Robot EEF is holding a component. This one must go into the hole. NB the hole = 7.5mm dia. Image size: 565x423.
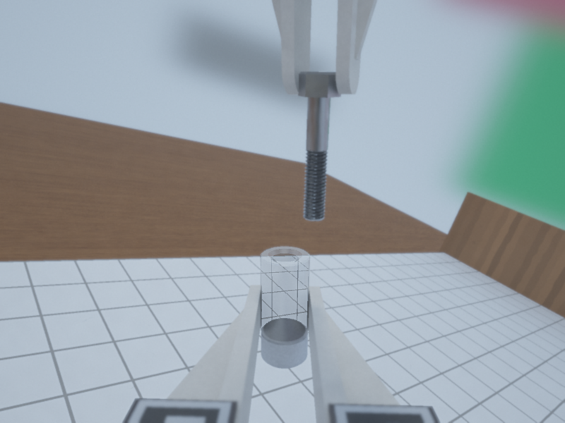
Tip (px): (313, 217)
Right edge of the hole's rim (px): (298, 255)
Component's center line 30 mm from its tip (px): (318, 105)
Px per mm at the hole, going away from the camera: 1.4
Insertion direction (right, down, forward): [0.00, 0.96, 0.28]
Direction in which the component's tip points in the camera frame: [-0.01, 0.94, 0.34]
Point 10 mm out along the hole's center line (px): (285, 220)
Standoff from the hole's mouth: 10.3 mm
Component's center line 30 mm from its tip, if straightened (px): (317, 105)
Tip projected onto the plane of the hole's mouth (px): (312, 252)

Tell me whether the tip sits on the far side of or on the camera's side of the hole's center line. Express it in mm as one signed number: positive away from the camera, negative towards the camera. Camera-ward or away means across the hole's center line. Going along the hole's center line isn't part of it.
2.4

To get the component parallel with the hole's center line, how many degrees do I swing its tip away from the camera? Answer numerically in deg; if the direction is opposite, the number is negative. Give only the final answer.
-3.5

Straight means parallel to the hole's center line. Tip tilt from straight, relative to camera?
3.5° away from the camera.
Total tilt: 3.6°
